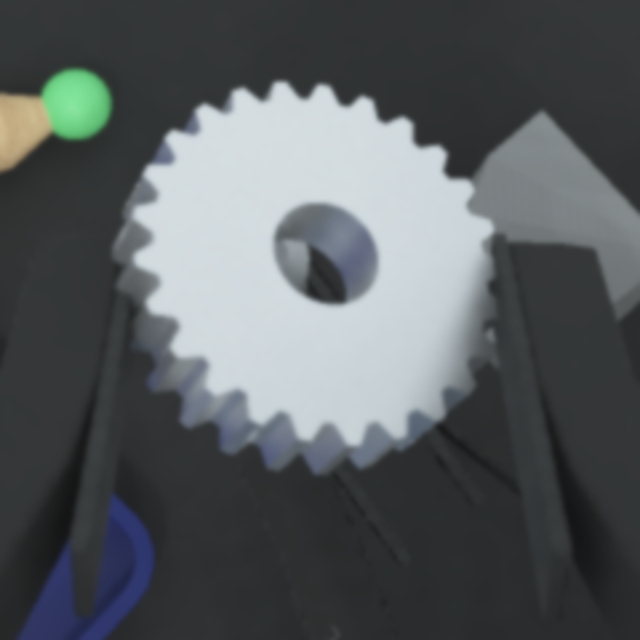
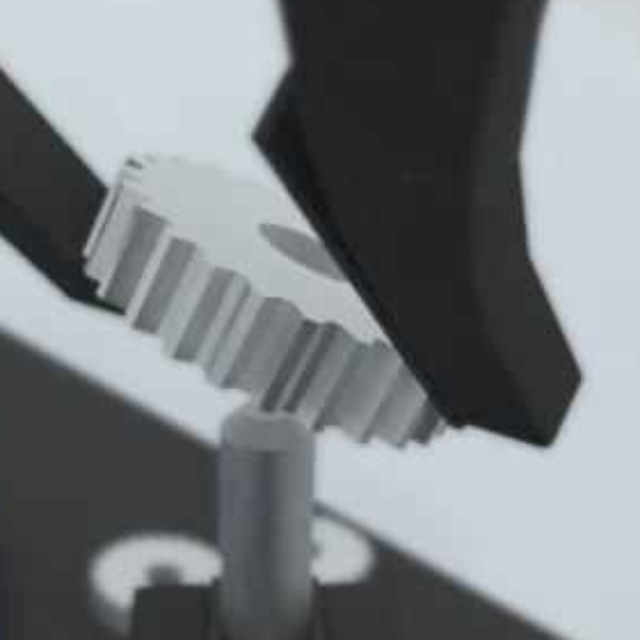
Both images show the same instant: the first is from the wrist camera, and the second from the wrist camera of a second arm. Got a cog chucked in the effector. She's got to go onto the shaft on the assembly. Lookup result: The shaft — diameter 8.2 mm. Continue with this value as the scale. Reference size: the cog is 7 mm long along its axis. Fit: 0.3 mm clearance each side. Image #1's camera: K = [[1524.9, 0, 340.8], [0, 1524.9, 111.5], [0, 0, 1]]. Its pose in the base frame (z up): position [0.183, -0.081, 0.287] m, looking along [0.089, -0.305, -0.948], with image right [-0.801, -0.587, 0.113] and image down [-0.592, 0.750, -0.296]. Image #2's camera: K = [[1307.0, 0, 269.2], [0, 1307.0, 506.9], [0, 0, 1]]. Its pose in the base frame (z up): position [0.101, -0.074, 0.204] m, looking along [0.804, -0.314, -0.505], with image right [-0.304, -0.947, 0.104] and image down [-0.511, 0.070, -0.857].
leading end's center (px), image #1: (296,289)
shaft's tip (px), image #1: (262,256)
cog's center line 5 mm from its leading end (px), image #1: (317,264)
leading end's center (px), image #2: (269,334)
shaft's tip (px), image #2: (268,408)
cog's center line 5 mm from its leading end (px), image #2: (298,277)
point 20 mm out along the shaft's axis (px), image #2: (271,171)
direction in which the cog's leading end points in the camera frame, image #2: [-0.43, 0.80, 0.42]
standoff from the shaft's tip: 9 mm
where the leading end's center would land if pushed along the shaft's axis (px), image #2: (268,436)
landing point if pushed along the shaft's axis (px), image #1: (295,303)
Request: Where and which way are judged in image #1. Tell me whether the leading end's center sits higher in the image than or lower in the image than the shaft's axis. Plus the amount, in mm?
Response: lower, 4 mm
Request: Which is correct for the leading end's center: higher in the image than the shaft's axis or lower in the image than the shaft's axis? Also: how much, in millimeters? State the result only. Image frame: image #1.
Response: lower, 4 mm
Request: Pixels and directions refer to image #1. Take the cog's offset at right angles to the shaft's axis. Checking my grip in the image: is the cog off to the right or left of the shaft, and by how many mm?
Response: Right, 3 mm
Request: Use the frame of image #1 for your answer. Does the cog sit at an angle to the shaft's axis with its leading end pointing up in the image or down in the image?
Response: down
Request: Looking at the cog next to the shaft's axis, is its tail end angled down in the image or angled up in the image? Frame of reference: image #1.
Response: up
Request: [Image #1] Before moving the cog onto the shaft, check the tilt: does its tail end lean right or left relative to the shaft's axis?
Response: right
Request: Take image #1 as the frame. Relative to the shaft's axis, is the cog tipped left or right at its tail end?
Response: right
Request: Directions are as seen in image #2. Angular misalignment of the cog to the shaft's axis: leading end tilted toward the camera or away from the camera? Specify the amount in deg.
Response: toward, 3°
